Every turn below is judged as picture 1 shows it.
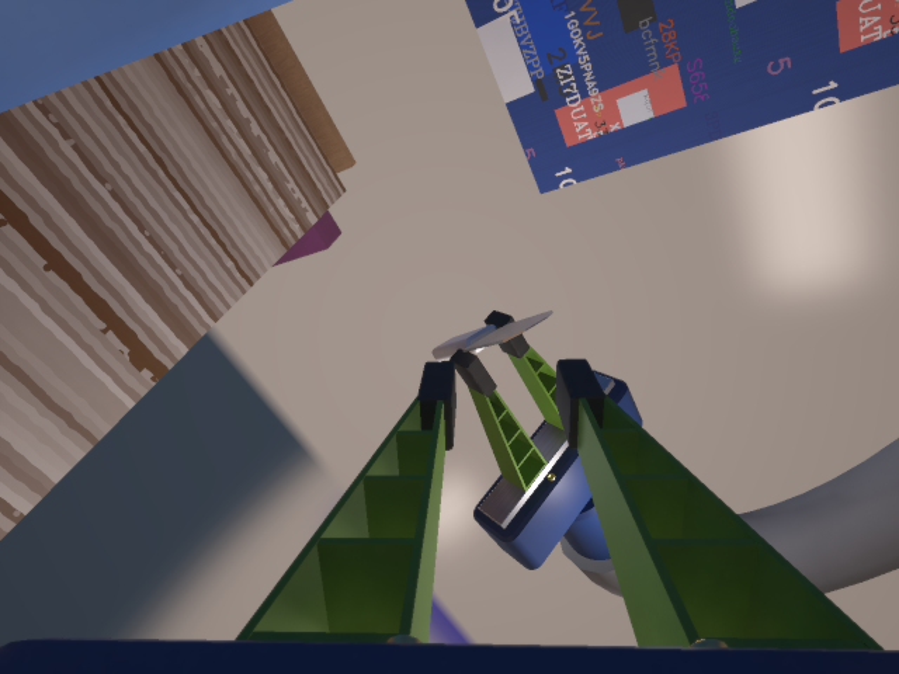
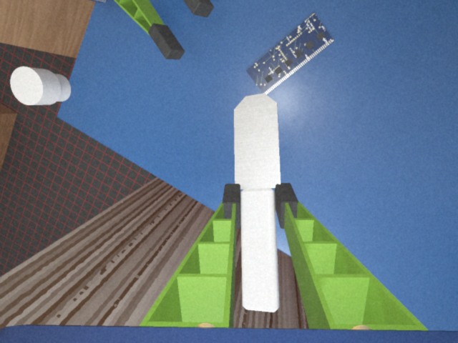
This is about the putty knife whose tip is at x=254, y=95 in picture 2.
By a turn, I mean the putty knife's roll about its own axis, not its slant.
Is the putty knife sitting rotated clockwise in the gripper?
Yes
